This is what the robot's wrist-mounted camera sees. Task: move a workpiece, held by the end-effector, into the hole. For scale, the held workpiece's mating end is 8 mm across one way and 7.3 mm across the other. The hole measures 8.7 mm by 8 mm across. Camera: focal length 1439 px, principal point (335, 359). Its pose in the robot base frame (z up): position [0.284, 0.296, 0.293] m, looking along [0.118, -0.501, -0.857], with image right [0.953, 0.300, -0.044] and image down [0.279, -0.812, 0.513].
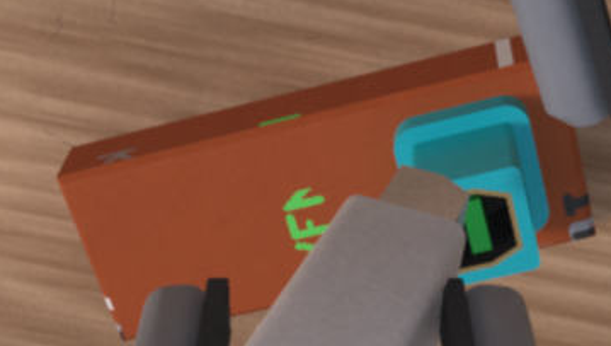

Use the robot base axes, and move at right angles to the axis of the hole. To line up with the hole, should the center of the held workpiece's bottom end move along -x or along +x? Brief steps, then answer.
Move right ≈ 4.7 mm, along [0.92, 0.39, 0.00]
Move to the far side ≈ 9.3 mm, along [0.39, -0.92, 0.00]
x: 4.7 × 0.92 + 9.3 × 0.39 = 8.0 mm
So: +x

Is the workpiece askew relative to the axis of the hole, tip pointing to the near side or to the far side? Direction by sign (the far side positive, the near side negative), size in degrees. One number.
-1

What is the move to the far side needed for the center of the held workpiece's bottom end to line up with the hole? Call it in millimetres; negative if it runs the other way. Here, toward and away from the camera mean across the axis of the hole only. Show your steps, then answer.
Tip at (430, 207), hole at (476, 229)
Gap along the axis ≈ 13.3 mm
Pushed straight in, it lands at (429, 155)
Its miss has a component of 77.3 px to the near side
Scale that way ≈ 8.35 px/mm
Offset = 77.3 / 8.35 = 9.3 mm
So: 9.3

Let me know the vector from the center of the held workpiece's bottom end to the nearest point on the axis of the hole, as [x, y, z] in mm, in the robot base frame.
[7.9, -6.7, 0.0]

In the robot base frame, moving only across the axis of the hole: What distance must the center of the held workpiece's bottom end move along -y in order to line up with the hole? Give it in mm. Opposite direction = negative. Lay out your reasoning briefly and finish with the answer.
Move right ≈ 4.7 mm, along [0.92, 0.39, 0.00]
Move to the far side ≈ 9.3 mm, along [0.39, -0.92, 0.00]
y: 4.7 × 0.39 + 9.3 × -0.92 = -6.7 mm
So: 6.7

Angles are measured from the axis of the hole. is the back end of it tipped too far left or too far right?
left

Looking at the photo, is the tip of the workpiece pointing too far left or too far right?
It's pointing too far right.

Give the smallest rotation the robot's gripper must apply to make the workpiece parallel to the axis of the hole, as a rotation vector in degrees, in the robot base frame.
[-7, 14, 0]

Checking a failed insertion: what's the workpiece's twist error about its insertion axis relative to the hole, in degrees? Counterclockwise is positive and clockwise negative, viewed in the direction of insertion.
-23°

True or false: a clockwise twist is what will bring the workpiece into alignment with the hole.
False
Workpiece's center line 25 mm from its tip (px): (356, 334)
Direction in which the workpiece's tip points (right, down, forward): [0.31, -0.52, 0.79]
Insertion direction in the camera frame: [0.04, -0.51, 0.86]
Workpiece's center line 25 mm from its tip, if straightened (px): (434, 331)
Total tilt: 16°
